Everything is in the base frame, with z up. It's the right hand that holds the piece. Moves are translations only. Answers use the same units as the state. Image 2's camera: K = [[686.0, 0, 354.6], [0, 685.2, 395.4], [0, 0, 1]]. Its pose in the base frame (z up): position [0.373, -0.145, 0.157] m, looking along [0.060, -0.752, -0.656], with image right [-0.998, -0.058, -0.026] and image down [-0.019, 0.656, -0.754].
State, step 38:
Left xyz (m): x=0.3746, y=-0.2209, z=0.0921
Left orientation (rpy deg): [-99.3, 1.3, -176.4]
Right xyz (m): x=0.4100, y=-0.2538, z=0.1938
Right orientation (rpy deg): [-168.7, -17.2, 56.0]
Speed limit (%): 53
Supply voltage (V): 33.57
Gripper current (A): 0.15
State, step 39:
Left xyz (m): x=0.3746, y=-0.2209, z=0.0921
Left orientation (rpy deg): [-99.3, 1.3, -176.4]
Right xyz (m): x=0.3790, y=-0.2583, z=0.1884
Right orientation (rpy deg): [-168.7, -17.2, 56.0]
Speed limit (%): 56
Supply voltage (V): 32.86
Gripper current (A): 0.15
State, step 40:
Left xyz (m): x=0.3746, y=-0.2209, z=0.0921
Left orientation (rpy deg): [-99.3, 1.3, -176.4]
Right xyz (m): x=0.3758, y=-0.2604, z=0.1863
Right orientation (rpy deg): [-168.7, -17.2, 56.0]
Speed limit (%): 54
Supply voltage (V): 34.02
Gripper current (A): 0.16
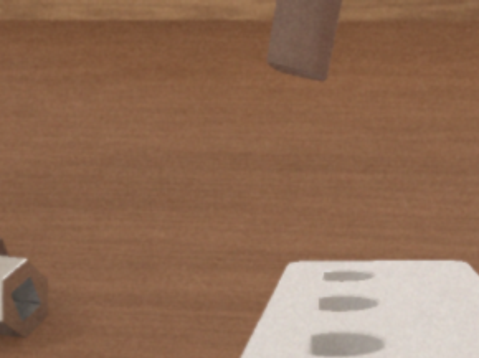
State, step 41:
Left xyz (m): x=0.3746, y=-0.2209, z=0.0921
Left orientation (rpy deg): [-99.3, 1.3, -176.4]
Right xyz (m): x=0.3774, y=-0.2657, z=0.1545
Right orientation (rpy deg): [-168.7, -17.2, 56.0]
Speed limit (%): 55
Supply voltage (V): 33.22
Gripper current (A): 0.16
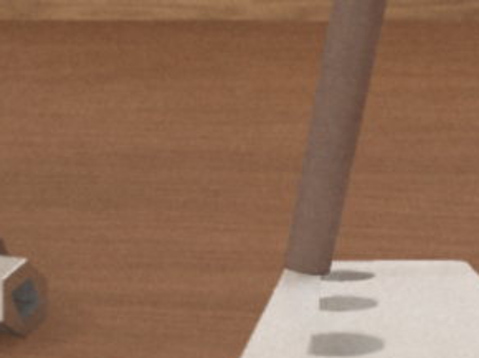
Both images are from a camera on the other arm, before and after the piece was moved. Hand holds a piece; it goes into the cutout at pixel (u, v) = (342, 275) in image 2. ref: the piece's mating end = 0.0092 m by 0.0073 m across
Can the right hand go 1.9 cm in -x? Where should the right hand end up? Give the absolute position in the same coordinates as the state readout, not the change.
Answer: x=0.3584, y=-0.2657, z=0.1545
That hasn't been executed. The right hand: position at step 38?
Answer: x=0.4100, y=-0.2538, z=0.1938
